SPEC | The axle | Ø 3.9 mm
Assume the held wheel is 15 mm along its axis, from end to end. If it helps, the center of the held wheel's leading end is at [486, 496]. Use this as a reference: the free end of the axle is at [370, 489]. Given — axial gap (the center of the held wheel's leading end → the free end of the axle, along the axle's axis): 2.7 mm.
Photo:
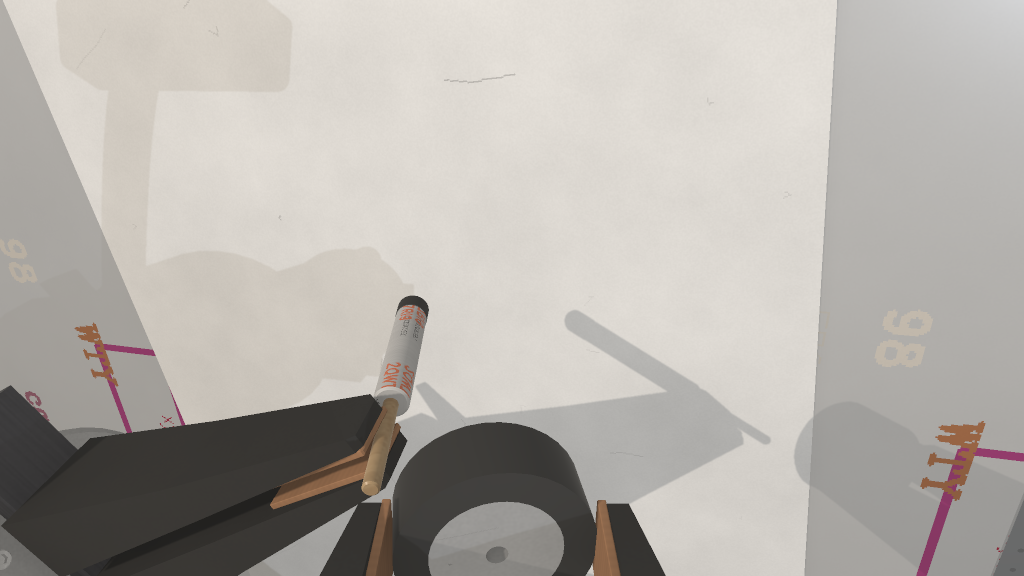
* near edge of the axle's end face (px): [371, 484]
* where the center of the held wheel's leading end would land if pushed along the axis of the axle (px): [486, 487]
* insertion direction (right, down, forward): [-0.01, -0.44, 0.90]
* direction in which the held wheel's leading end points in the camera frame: [-0.15, -0.43, 0.89]
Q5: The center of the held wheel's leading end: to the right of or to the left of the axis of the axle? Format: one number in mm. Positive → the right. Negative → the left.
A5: 23.5
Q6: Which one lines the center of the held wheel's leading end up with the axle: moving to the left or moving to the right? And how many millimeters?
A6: 23.5 mm left
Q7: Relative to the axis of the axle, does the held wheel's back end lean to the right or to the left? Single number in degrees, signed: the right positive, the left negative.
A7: 8
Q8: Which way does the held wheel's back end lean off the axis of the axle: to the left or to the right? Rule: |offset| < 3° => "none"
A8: right
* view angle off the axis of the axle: 43°
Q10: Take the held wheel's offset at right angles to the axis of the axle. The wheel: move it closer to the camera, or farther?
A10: Farther
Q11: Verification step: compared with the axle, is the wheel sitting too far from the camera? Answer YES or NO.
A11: NO
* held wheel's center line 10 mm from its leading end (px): [493, 533]
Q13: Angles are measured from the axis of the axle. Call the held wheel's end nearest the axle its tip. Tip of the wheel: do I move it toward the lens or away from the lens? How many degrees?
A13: Toward the lens, 2°
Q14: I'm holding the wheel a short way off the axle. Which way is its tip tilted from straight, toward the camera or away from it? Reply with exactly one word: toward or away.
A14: away
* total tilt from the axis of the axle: 8°
